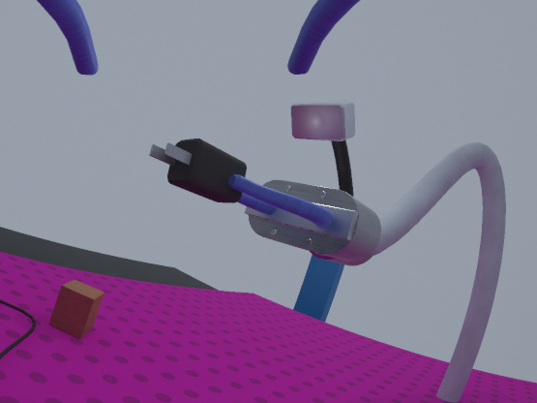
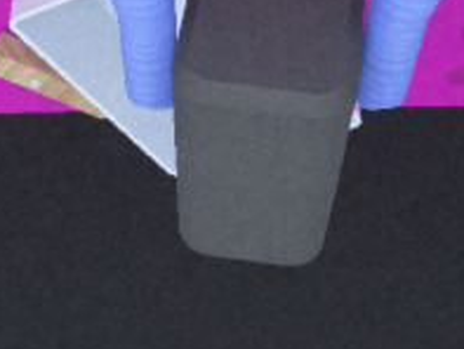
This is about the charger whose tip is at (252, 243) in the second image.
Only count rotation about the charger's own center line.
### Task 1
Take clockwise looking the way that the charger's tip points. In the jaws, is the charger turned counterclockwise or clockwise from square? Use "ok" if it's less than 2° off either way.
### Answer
Clockwise
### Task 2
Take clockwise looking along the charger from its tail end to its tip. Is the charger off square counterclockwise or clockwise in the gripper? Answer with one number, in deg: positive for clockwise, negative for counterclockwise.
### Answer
9
